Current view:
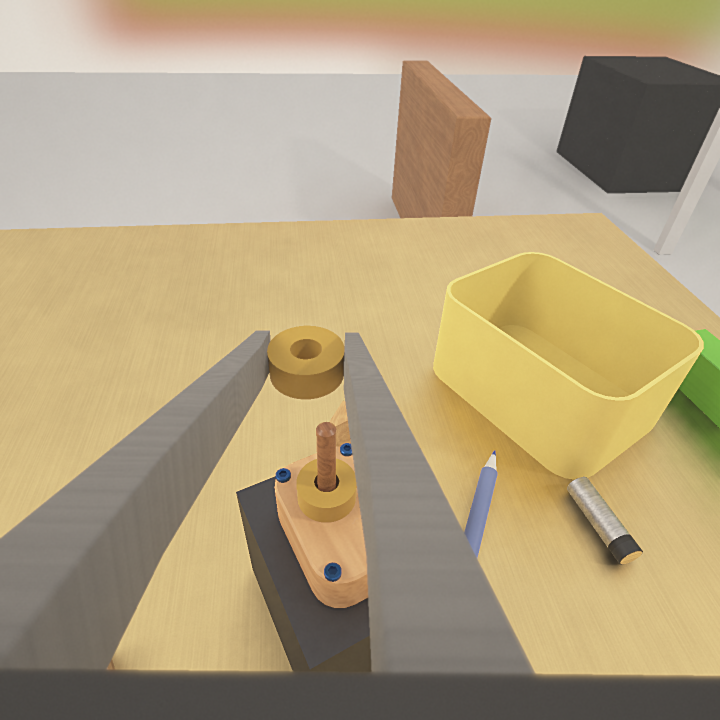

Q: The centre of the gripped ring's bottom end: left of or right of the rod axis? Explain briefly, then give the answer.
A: Bottom at [307, 373], rod at [326, 426]
Gap along the axis ≈ 22.8 mm
Pushed straight on, it lands at [309, 422]
Its miss has a component of 16.7 px left
Scale that way ≈ 2.94 px/mm
Offset = 16.7 / 2.94 = 5.7 mm
So: left
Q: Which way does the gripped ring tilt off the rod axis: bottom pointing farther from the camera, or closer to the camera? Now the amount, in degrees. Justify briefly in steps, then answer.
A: If it were straight, the gripped ring would be seen about 48° from end-on
It's seen about 48° from end-on
Its tail end leans 48 - 48 = 0°
So: 0 degrees
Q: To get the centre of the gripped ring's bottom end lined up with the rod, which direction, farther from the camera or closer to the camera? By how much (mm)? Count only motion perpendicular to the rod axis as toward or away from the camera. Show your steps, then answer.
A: Bottom at [307, 373], rod at [326, 426]
Gap along the axis ≈ 22.8 mm
Pushed straight on, it lands at [309, 422]
Its miss has a component of 4.6 px farther from the camera
Scale that way ≈ 2.2 px/mm
Offset = 4.6 / 2.2 = 2.1 mm
So: closer, 2.1 mm
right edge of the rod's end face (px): [332, 426]
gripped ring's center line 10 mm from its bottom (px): [306, 349]
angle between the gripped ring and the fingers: 67 degrees
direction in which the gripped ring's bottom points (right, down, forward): [-0.03, 0.75, 0.66]
